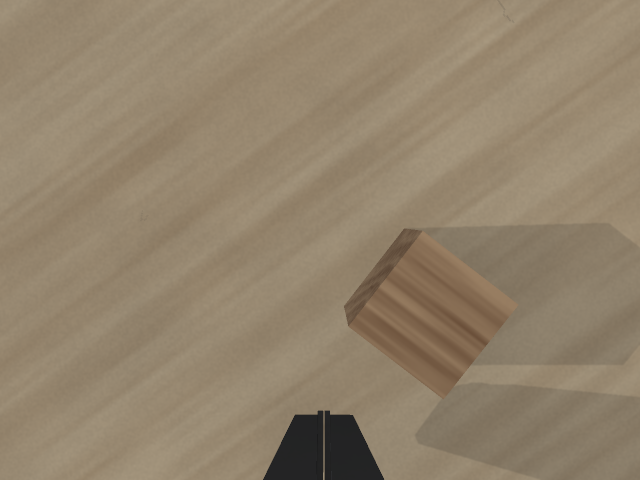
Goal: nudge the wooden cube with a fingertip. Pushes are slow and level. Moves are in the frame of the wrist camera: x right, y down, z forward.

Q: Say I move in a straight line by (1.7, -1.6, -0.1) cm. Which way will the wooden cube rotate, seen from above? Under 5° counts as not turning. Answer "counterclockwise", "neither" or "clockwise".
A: counterclockwise

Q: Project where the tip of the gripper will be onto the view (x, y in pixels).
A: (416, 352)
